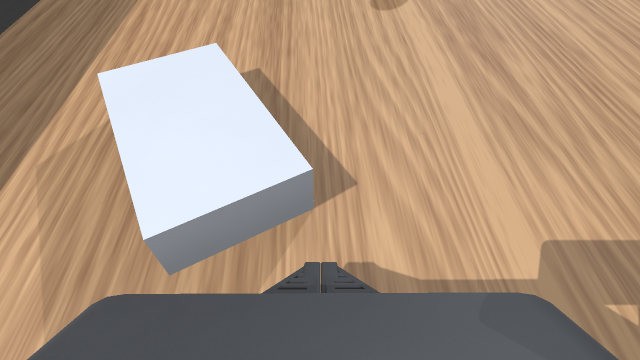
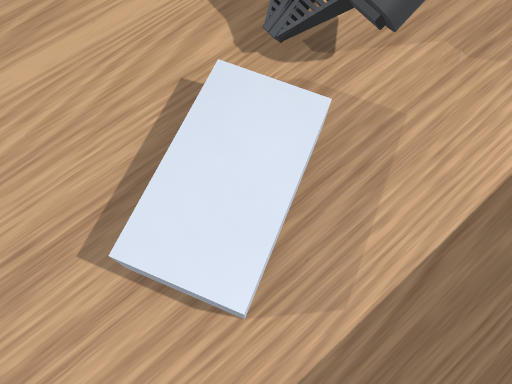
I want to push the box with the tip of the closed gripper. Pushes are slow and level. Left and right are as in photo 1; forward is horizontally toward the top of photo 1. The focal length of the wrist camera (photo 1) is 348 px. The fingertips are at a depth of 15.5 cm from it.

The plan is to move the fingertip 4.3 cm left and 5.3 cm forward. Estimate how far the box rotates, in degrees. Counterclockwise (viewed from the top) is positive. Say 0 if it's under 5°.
0

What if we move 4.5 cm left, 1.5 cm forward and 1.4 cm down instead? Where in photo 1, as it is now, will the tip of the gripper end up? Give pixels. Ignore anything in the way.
(231, 261)
